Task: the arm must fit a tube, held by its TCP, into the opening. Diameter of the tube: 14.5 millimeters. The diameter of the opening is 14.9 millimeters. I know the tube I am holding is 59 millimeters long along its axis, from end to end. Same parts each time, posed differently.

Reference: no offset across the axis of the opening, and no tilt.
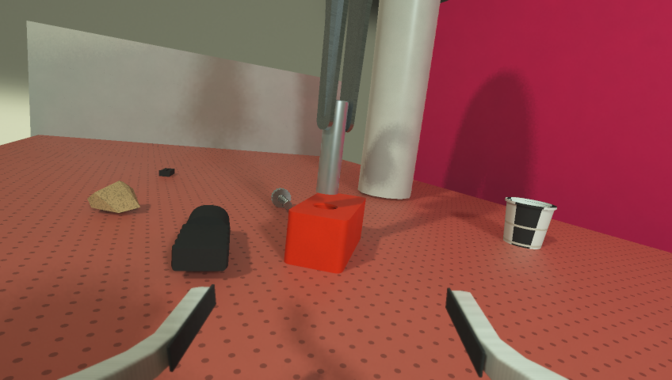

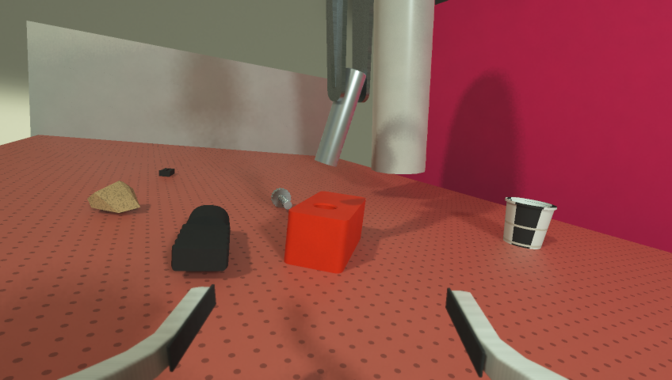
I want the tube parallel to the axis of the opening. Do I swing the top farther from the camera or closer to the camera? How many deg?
closer, 2.5°
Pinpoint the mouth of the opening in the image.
(325, 206)
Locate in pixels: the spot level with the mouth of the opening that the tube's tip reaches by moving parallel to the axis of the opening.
(320, 207)
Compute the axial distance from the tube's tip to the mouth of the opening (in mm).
29 mm

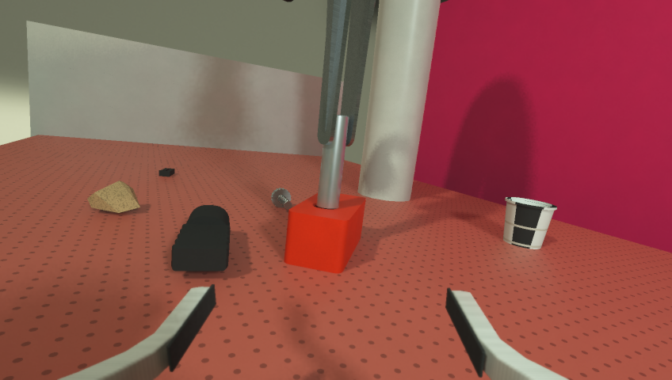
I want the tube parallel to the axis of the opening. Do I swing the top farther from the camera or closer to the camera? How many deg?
closer, 2.1°
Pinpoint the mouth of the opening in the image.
(325, 206)
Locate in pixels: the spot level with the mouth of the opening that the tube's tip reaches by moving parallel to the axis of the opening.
(327, 206)
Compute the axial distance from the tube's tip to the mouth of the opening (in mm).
0 mm
